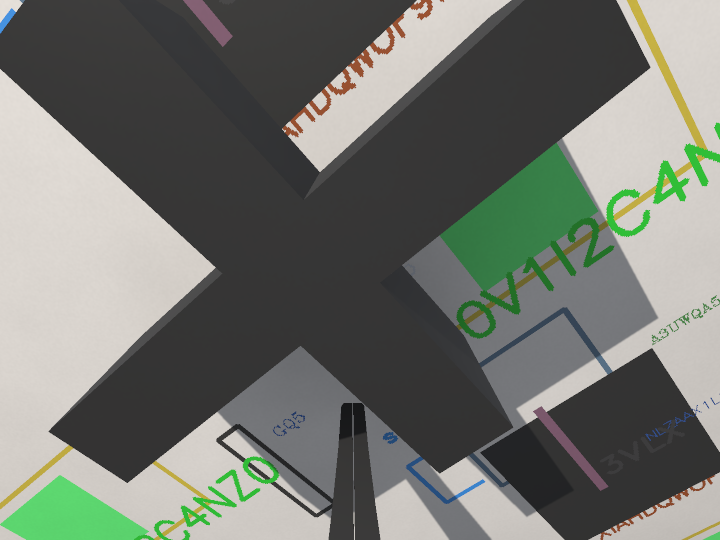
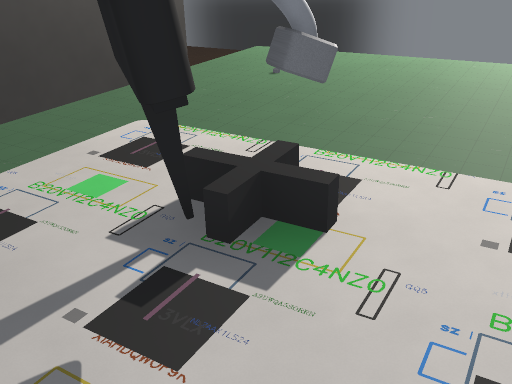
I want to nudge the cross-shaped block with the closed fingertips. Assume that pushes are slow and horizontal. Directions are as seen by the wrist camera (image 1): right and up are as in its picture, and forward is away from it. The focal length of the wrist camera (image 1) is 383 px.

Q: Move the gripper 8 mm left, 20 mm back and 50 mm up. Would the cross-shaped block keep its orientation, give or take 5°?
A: Yes.
